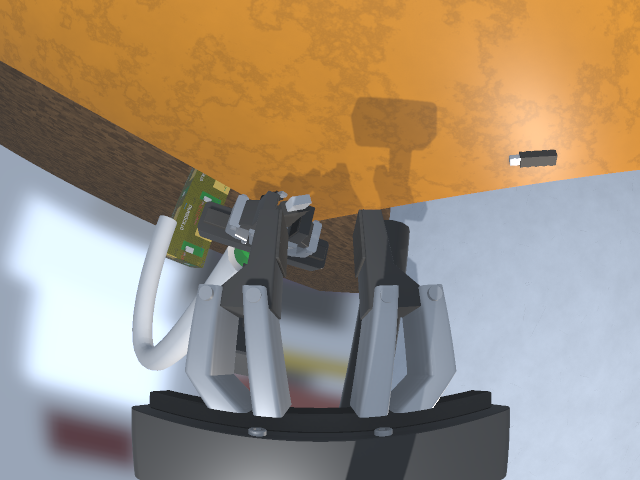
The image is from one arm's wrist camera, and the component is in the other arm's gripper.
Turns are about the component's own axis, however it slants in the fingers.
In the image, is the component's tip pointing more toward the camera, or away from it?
toward

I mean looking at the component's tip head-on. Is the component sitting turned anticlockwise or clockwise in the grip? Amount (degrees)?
anticlockwise, 30°
